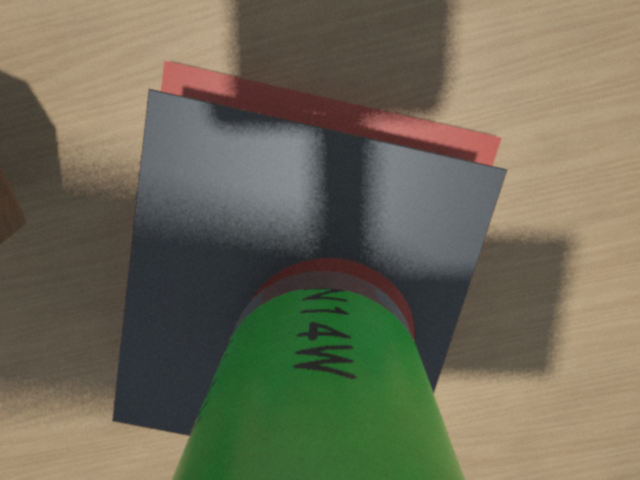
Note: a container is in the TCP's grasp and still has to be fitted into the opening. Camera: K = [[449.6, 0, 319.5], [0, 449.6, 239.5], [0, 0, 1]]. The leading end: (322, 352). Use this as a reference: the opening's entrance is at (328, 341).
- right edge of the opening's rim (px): (415, 341)
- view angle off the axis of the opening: 28°
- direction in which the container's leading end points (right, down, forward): [0.02, -0.29, 0.96]
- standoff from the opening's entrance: 7.2 mm
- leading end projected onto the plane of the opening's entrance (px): (322, 341)
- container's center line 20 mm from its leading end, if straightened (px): (321, 391)
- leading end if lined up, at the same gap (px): (328, 352)
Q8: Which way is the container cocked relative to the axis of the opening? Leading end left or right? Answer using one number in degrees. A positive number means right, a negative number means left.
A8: 0
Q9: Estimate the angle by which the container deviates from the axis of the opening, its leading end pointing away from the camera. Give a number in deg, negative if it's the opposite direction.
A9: -1
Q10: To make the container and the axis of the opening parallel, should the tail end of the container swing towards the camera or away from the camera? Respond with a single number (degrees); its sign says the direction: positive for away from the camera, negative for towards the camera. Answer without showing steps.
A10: -1
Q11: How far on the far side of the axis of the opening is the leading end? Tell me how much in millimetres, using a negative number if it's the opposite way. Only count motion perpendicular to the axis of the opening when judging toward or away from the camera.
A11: -0.1
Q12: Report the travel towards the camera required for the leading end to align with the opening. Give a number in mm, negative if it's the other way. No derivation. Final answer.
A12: -0.1
